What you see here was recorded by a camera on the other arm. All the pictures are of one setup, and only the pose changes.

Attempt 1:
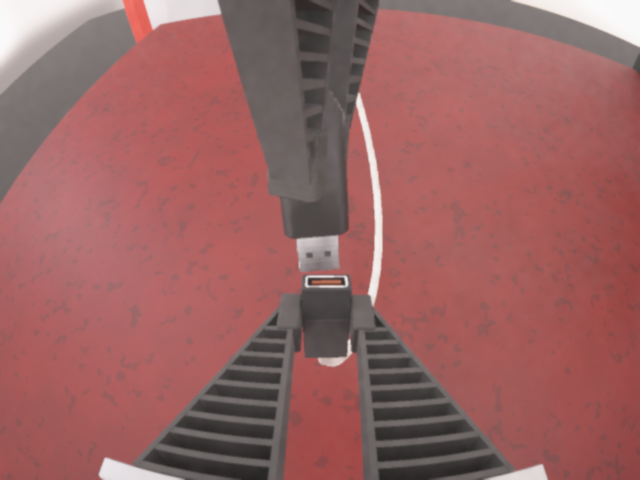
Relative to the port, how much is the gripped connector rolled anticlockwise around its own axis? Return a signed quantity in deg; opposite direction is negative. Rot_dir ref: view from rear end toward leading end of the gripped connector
2
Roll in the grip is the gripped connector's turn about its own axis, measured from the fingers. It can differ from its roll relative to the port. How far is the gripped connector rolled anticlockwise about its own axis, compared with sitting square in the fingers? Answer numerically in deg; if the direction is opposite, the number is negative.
23
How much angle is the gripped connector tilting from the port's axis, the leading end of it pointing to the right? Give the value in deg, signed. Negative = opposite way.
4
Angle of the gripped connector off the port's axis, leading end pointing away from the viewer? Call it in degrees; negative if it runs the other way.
-2
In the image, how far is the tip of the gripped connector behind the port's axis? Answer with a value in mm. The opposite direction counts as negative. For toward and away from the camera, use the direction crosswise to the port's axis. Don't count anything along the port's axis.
-4
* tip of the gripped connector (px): x=319, y=267
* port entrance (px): x=326, y=281

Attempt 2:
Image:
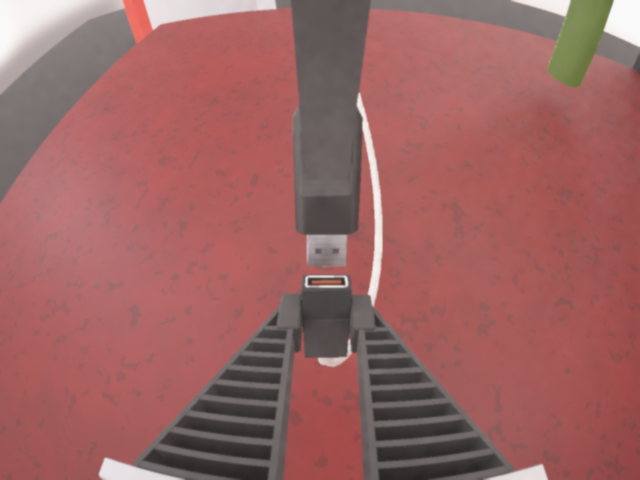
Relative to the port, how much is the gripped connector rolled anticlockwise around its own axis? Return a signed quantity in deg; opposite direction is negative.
0
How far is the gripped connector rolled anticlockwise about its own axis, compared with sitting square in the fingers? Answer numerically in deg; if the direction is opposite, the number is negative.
0
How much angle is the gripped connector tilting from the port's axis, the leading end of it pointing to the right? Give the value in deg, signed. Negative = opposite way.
0
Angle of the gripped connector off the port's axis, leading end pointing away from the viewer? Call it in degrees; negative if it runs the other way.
0
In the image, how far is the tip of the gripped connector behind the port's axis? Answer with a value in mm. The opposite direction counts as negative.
0
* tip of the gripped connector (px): x=326, y=262
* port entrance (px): x=326, y=281

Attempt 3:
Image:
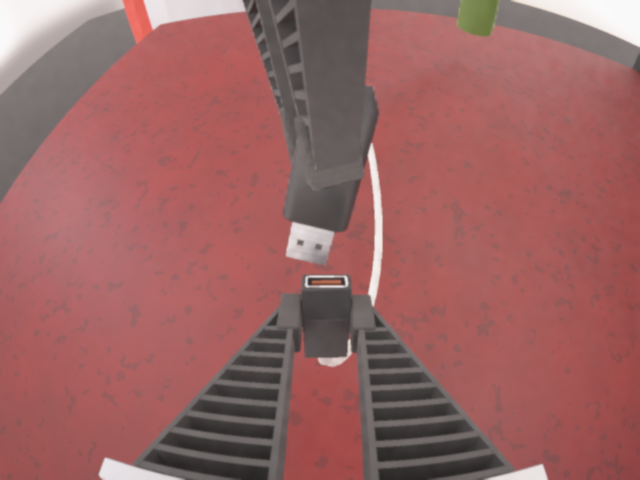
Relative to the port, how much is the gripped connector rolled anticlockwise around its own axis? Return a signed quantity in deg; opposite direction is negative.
-6
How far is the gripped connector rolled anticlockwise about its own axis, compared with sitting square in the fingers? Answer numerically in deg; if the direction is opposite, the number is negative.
-21
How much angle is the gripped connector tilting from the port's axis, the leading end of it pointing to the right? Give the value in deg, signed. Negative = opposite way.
-12
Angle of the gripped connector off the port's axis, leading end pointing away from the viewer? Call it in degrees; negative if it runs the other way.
-1
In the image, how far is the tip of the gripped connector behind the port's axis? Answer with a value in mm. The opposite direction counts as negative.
-5
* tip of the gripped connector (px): x=306, y=257
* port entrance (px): x=326, y=281

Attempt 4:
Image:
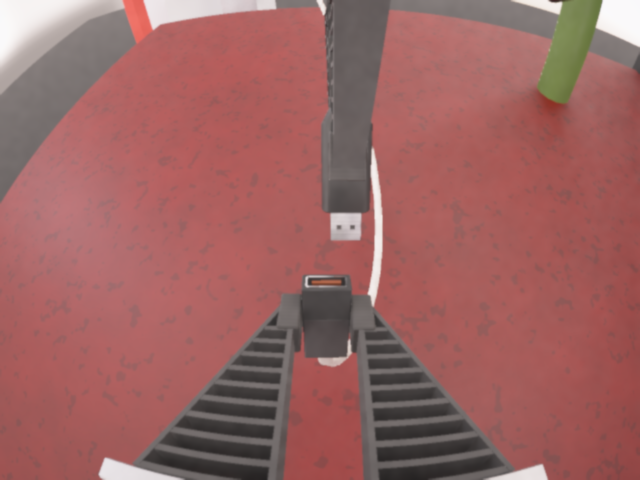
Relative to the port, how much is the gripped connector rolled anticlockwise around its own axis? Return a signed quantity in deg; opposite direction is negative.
-2
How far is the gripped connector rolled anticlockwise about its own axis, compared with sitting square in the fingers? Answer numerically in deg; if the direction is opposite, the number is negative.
-2
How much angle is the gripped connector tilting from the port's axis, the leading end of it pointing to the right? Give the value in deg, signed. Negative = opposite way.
1
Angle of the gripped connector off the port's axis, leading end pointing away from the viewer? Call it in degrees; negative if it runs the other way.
-4
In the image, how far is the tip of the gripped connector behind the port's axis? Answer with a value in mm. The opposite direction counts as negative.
29
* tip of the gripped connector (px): x=345, y=238
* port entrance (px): x=326, y=281

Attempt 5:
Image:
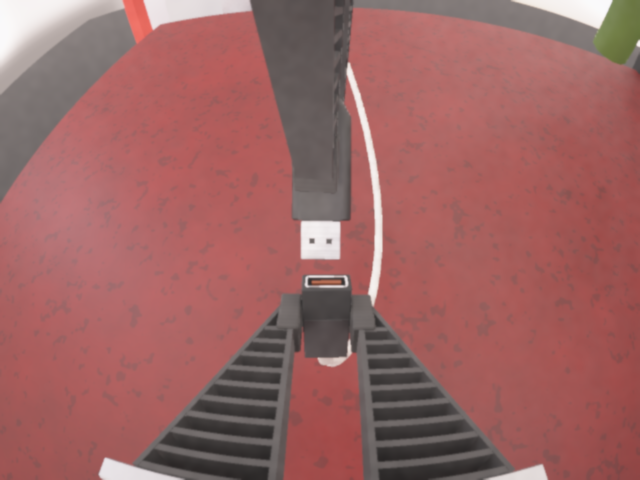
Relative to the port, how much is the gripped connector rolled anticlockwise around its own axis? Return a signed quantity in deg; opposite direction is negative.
-4
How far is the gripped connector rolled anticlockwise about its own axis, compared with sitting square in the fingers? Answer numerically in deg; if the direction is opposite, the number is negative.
5
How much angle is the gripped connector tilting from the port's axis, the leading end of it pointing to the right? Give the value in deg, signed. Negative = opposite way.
0
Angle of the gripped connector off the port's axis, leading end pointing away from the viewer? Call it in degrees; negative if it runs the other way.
-25
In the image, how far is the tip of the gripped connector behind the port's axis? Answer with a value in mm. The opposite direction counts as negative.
1
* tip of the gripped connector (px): x=320, y=258
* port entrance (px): x=326, y=281

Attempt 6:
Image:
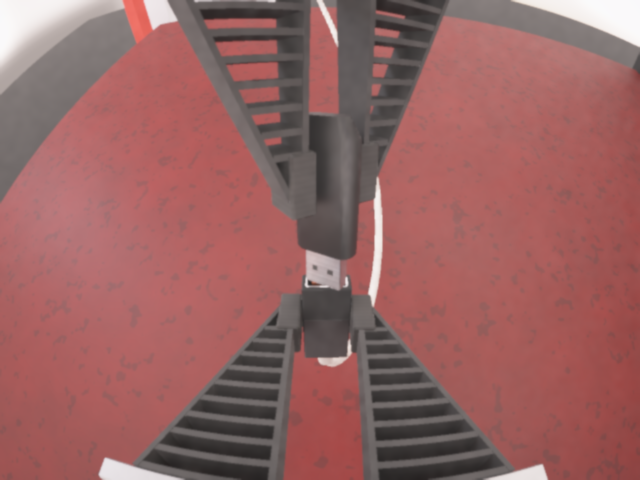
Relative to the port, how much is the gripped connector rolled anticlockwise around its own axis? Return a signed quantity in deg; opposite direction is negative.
-32
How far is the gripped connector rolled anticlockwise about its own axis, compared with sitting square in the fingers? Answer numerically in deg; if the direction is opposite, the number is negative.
27
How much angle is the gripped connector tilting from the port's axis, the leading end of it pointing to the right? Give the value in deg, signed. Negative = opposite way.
0
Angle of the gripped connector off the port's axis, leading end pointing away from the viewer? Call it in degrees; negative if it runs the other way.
0
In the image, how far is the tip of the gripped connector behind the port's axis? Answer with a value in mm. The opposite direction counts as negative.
-3
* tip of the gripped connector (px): x=326, y=281
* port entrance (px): x=326, y=281

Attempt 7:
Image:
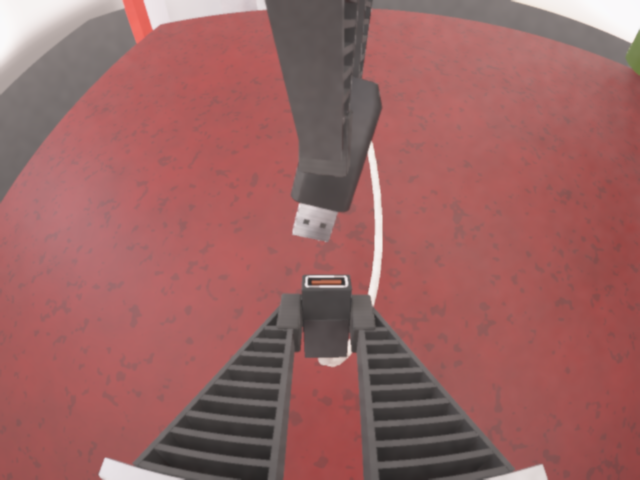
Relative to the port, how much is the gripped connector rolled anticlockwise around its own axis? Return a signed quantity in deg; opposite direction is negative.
-1
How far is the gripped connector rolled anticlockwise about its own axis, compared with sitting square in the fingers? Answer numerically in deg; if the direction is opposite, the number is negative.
10
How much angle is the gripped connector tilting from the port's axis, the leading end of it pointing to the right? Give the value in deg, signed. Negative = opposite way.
-14
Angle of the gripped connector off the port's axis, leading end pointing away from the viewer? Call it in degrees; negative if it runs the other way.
3
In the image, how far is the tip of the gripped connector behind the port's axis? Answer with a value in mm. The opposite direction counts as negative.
7
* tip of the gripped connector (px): x=310, y=235
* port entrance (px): x=326, y=281

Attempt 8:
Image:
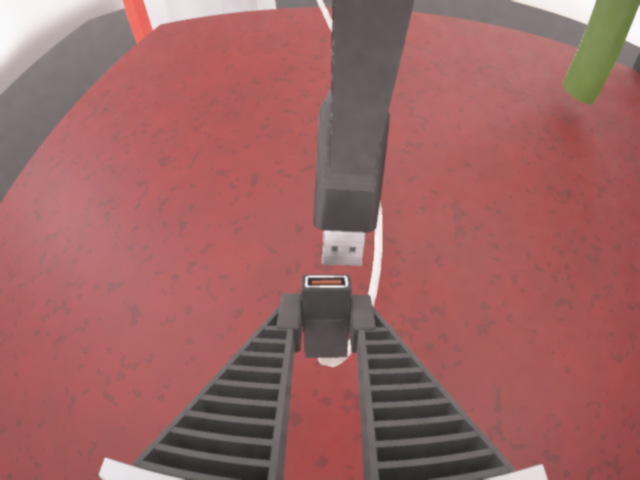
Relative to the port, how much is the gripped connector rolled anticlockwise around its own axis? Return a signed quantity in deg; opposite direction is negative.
0
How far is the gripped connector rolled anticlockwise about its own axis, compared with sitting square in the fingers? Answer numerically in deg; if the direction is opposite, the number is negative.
2
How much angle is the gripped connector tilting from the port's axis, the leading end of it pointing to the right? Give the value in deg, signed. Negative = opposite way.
-3
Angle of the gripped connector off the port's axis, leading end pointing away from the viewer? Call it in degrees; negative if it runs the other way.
-2
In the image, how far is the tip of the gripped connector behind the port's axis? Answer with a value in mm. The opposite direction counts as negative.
-2
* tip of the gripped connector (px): x=341, y=261
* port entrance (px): x=326, y=281
